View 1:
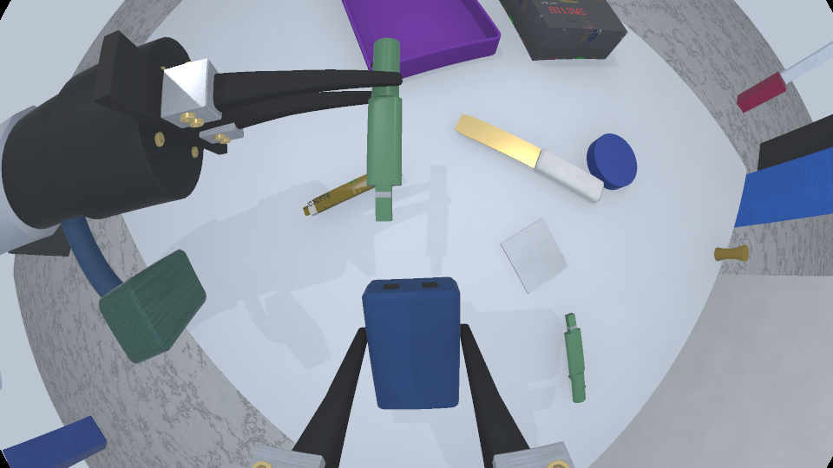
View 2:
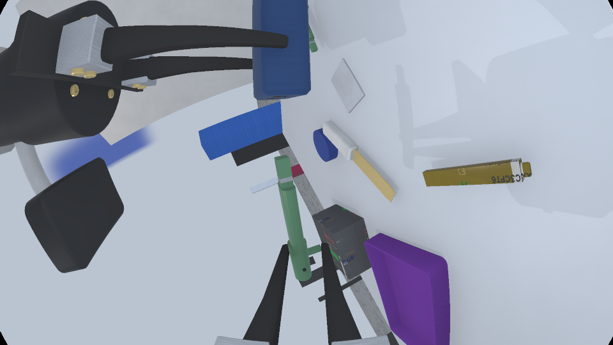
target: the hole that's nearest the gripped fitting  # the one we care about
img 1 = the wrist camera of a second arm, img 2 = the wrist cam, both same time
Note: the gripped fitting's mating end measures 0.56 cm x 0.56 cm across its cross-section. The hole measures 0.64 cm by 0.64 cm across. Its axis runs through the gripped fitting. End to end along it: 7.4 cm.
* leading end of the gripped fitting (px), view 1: (384,221)
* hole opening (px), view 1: (391,286)
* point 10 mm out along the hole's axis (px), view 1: (389,262)
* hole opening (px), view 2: (280,96)
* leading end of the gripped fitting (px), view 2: (281,157)
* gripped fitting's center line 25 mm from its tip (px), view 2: (290,206)
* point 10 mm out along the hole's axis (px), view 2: (281,119)
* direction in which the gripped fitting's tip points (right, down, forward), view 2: [-0.12, -0.92, -0.37]
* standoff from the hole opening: 26 mm
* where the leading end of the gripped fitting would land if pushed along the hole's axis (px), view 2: (278,96)
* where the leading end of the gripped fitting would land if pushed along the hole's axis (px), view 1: (389,287)

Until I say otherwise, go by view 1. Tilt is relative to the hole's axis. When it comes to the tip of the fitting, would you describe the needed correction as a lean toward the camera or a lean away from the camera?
Away

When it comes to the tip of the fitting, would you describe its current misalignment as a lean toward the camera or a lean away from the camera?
Toward

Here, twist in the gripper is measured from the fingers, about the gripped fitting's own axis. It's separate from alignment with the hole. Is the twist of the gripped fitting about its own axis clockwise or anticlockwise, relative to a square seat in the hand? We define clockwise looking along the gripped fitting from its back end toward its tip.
clockwise

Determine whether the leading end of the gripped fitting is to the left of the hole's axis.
yes

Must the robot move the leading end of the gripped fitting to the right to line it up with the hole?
yes

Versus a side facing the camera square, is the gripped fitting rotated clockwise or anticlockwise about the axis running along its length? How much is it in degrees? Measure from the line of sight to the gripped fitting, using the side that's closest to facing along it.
Hard to tell from this view: somewhere between 33° clockwise and 1° clockwise. I'd look again from closer, or from another side.

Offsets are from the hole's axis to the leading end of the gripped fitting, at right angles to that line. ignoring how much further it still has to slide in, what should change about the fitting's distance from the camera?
make it farther

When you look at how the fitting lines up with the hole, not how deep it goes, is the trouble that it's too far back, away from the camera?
No

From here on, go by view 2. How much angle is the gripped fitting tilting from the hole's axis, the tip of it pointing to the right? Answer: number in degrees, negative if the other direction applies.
-5

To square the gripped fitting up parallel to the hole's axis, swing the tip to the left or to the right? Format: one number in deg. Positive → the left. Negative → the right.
-5
